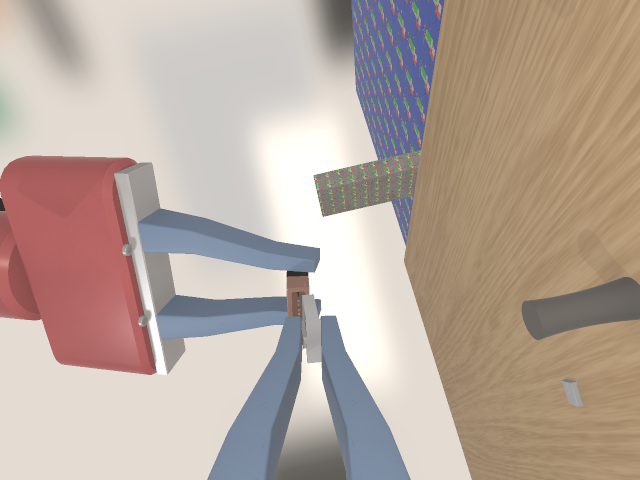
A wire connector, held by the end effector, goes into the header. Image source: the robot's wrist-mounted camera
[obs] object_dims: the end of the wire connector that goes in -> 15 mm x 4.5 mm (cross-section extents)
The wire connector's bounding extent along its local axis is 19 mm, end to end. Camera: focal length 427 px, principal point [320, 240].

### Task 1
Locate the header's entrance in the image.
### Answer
[298, 309]
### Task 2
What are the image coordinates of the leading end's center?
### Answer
[308, 311]
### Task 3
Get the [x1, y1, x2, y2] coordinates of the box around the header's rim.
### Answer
[291, 291, 306, 327]
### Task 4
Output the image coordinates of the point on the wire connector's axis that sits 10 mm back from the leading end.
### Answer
[311, 326]
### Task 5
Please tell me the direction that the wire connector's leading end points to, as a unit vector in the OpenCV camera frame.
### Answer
[-0.13, -0.40, 0.91]
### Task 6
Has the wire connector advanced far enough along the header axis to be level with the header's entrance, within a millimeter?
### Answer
Yes
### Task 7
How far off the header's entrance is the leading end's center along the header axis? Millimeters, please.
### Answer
0.3 mm
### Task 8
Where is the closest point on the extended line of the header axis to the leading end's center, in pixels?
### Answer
[298, 310]
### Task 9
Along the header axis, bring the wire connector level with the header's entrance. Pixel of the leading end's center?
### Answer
[308, 310]
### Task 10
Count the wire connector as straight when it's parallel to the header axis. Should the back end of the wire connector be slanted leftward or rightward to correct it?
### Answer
It should be slanted leftward.
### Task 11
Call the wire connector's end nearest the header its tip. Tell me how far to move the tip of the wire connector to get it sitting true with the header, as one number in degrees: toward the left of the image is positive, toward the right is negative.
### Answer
-4°
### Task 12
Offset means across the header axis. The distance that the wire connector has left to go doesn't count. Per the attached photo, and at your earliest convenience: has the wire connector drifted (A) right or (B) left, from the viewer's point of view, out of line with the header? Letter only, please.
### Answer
A
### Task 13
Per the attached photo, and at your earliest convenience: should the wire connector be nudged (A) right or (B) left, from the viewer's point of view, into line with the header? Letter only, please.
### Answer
B
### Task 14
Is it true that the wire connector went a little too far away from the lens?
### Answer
Yes
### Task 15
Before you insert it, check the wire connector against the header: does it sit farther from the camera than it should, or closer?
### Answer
Farther
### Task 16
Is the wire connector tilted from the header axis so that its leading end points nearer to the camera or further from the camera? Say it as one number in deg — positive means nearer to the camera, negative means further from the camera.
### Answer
0
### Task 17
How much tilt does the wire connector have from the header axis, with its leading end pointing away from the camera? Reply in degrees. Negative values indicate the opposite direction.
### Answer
0
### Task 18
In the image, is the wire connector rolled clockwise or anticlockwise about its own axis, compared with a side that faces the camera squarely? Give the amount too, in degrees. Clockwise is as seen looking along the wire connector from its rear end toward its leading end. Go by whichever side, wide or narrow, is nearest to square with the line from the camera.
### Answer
7 deg clockwise
